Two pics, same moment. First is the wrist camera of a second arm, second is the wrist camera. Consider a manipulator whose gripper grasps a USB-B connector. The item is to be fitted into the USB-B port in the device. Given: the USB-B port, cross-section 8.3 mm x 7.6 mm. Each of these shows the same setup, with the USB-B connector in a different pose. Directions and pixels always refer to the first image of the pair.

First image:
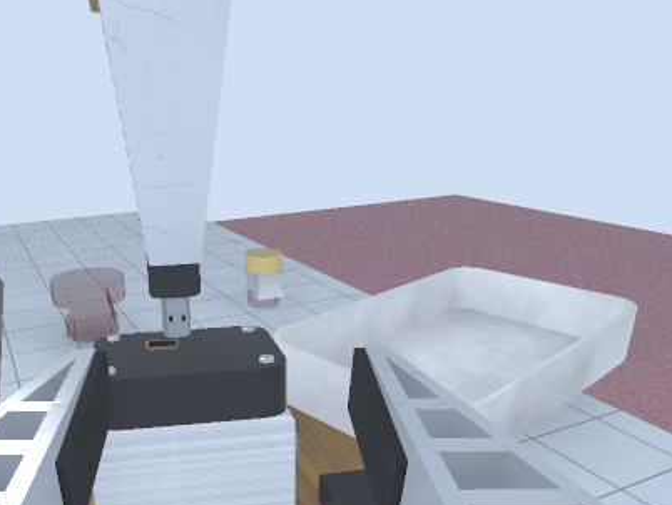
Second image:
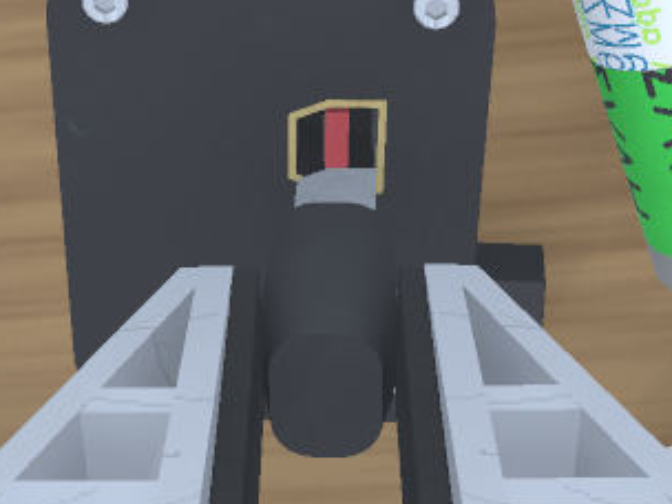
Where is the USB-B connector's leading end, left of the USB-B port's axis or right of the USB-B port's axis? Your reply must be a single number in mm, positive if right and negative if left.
5
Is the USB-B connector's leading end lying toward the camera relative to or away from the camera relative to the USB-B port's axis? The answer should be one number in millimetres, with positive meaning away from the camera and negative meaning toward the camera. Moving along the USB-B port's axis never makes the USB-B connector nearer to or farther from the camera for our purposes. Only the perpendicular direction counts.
0
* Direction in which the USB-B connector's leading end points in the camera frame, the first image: [0.03, 0.95, 0.31]

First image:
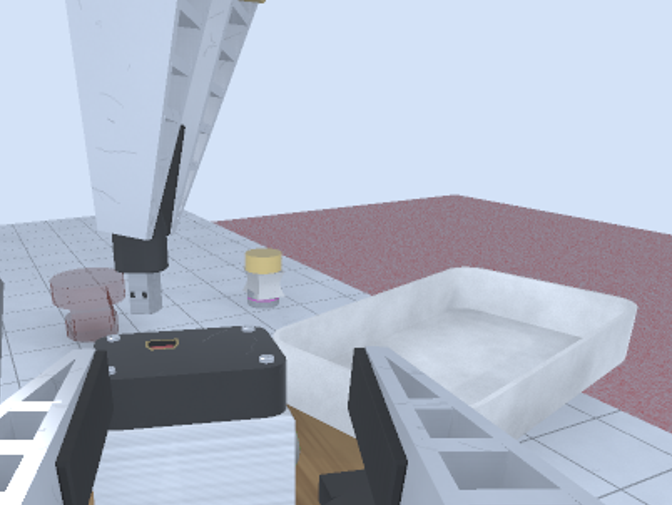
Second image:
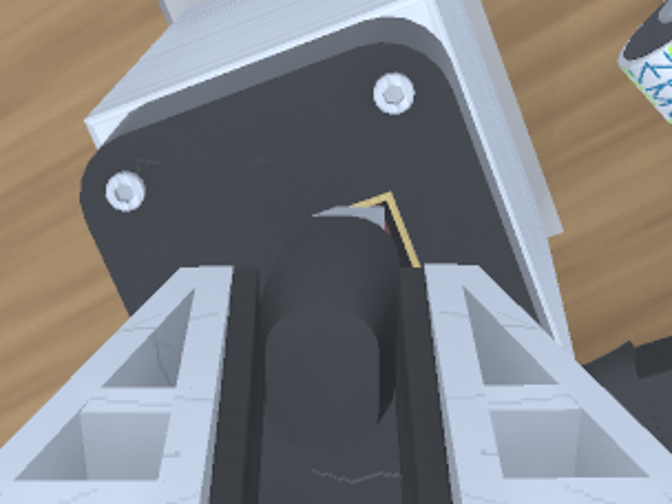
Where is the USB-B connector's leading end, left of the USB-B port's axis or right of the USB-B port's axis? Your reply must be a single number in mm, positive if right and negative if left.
-4
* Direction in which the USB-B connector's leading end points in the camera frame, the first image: [0.04, 0.96, 0.28]
